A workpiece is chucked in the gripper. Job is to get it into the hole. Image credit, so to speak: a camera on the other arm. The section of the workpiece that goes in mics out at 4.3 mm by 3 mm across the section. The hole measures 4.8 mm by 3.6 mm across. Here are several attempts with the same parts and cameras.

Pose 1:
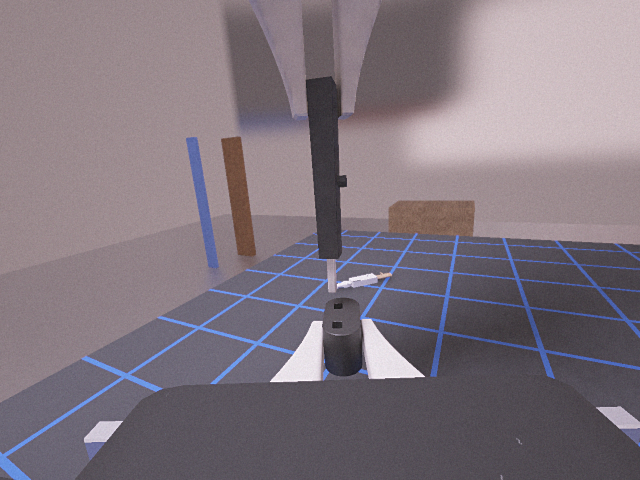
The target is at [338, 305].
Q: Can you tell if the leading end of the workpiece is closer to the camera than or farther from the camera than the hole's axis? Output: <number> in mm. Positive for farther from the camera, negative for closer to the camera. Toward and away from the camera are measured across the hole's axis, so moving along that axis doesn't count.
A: 1

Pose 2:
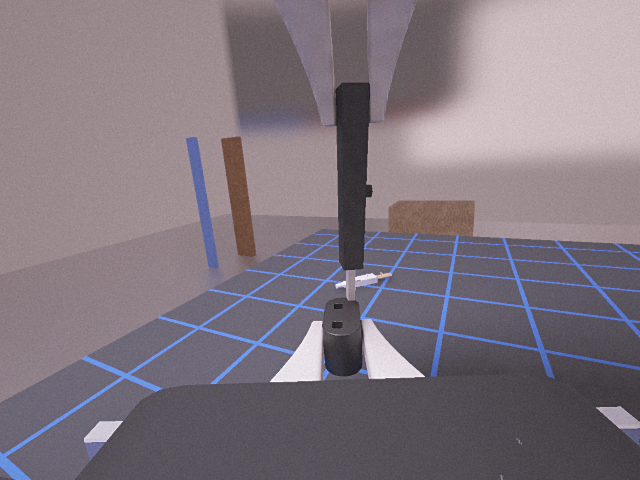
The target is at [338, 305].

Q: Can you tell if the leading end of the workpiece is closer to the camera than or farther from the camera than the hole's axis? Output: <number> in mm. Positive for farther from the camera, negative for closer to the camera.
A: 1

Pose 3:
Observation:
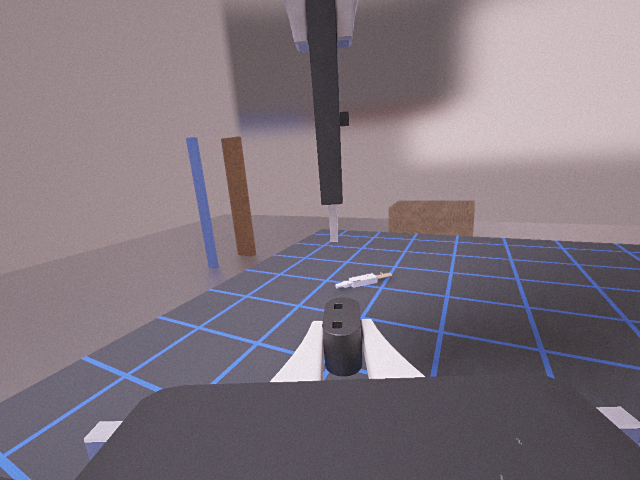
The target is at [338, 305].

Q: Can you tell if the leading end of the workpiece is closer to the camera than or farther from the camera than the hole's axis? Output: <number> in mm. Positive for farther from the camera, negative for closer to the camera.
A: 0

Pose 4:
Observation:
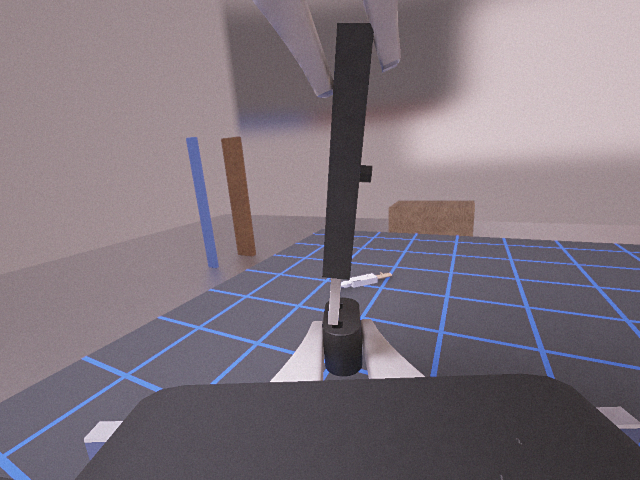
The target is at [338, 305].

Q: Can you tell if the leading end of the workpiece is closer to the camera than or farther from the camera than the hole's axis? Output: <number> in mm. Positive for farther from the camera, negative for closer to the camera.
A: -33

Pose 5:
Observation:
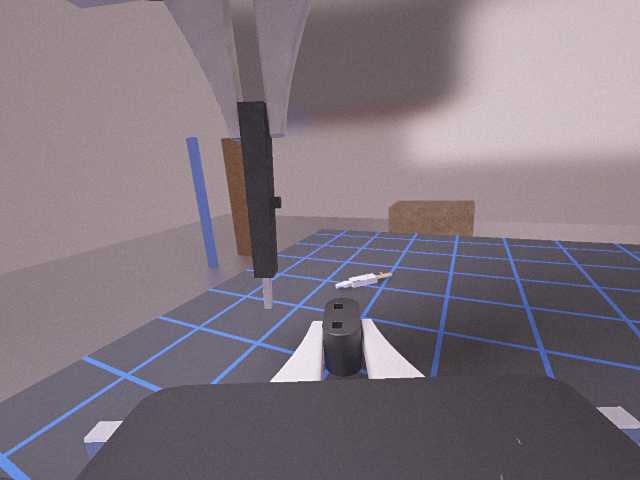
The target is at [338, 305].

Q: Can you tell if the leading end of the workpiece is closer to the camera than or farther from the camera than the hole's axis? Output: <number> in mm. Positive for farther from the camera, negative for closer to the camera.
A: 6

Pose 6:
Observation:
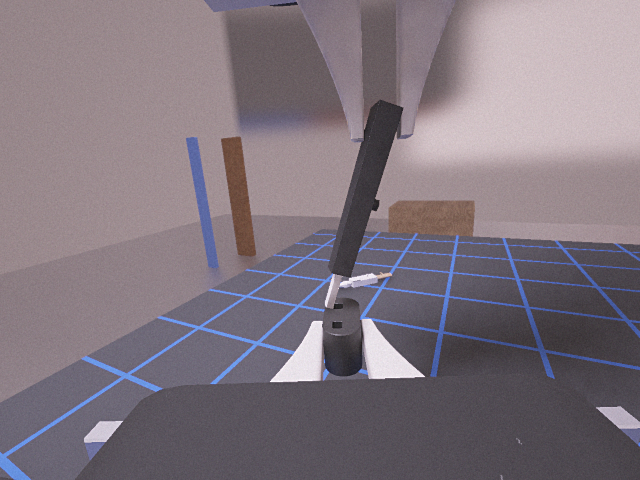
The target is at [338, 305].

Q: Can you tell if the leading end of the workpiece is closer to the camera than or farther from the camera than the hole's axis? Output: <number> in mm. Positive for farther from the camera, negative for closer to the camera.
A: -2

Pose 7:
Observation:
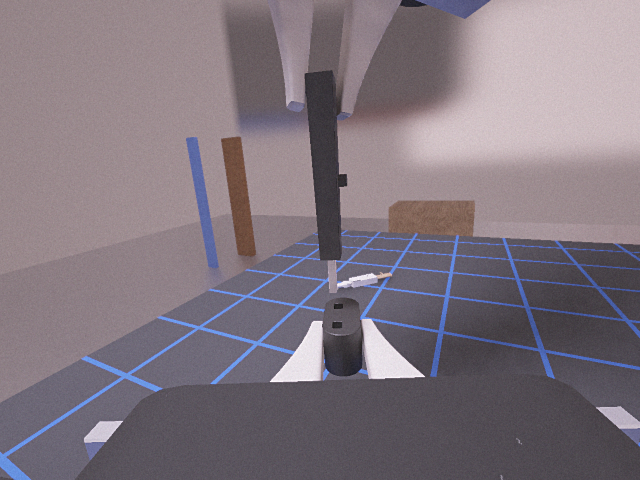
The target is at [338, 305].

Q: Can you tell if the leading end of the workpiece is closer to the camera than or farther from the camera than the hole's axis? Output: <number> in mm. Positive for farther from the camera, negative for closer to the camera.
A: 0

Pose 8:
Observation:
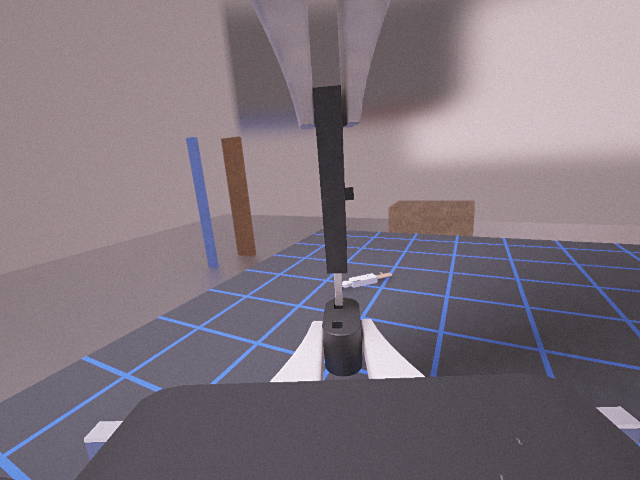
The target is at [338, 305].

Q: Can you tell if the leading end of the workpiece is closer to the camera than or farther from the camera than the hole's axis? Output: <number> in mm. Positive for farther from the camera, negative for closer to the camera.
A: -2
